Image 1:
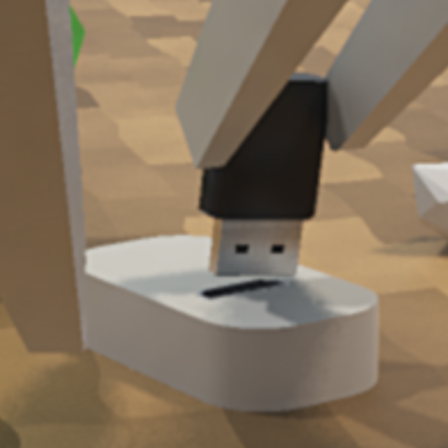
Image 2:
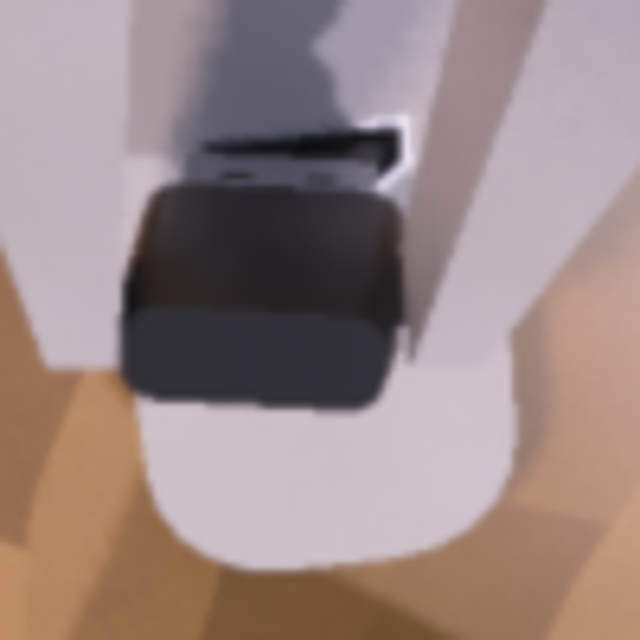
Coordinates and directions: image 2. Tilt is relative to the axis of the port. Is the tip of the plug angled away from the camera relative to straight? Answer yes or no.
yes
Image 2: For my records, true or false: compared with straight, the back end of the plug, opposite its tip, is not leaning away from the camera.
True
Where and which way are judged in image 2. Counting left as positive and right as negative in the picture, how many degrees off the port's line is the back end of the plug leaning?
7°
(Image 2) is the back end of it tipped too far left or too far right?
left
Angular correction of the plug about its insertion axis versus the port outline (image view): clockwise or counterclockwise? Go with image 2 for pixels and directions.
counterclockwise
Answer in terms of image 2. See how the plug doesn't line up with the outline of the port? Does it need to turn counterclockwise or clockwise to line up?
counterclockwise
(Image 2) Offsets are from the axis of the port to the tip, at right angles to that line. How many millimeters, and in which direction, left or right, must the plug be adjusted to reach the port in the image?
2 mm, right
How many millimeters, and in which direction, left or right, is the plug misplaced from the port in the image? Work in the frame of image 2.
2 mm, left
